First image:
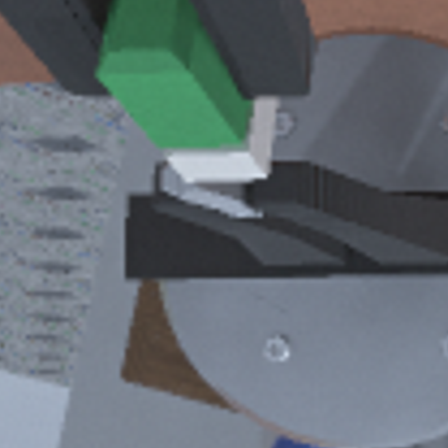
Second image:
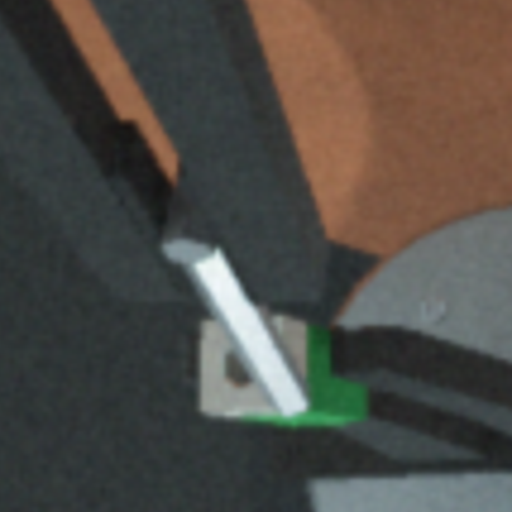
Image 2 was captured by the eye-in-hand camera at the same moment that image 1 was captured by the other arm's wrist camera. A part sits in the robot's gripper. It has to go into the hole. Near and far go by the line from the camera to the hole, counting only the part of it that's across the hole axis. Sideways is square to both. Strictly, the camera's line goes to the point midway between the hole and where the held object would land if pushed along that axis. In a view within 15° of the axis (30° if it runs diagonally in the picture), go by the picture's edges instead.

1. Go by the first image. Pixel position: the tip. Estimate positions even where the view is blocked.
(179,177)

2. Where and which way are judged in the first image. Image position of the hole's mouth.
(232,139)

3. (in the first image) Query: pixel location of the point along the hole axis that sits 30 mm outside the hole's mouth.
(314,250)

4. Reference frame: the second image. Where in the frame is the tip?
(290,398)

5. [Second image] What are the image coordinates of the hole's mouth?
(242,364)

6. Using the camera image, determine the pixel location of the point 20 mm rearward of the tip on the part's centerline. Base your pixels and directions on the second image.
(235,304)

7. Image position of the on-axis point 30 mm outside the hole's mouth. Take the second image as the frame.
(84,330)

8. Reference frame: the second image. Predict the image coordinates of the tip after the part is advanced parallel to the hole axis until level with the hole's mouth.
(293,398)

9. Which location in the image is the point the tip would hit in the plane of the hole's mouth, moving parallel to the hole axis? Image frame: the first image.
(176,174)

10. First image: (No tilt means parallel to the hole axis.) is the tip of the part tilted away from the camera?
no

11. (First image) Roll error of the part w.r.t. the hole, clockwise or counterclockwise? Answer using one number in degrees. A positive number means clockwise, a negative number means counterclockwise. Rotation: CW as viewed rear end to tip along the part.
1
